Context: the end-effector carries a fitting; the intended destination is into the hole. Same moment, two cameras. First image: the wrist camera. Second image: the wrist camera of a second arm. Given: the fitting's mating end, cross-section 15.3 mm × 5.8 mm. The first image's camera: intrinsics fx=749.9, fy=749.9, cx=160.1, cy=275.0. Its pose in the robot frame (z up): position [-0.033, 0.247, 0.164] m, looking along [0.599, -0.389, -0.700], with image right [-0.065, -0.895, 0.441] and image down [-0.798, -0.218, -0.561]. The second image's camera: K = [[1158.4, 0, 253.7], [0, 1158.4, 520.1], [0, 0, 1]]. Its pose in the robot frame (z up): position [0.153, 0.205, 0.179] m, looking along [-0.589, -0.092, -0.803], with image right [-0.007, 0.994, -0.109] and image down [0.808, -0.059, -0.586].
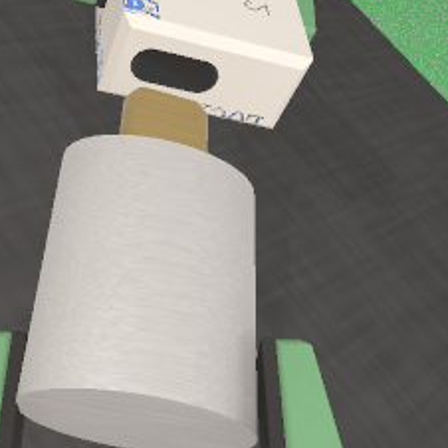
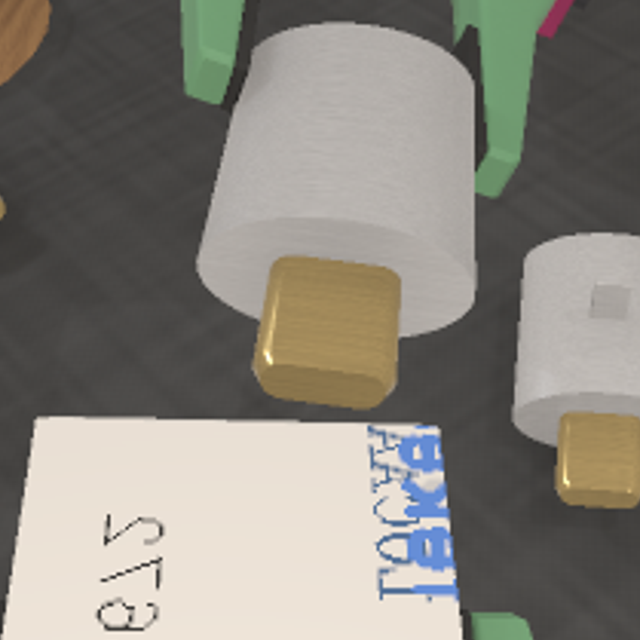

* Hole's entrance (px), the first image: (174, 71)
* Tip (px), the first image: (166, 104)
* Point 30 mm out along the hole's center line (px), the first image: (188, 188)
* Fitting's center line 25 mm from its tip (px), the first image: (157, 212)
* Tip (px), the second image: (322, 386)
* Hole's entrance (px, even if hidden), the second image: (299, 467)
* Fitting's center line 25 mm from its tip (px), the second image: (339, 241)
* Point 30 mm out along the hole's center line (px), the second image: (295, 264)
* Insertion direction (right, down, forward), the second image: [-0.01, 0.81, -0.59]
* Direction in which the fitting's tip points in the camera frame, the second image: [-0.12, 0.76, -0.64]
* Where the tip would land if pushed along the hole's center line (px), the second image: (325, 465)
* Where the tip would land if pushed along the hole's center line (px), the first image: (162, 66)
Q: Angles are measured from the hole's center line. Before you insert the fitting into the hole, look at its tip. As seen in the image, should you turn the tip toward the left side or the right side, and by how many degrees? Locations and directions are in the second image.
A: The right side, 6 degrees
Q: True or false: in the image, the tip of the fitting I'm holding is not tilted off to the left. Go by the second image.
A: False
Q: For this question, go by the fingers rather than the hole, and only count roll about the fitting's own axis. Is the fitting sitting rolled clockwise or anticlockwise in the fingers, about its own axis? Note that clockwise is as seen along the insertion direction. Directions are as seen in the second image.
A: Clockwise
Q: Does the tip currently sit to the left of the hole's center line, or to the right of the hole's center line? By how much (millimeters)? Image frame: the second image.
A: 3 mm right
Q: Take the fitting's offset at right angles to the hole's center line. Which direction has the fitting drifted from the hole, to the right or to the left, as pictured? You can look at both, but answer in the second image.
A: It has drifted to the right.
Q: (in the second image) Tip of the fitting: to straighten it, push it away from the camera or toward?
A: Away
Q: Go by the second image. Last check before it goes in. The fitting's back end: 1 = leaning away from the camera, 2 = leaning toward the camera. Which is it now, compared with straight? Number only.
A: 1
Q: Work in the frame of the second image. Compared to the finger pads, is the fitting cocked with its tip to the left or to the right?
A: Left
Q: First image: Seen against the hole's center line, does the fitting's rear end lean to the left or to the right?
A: Left
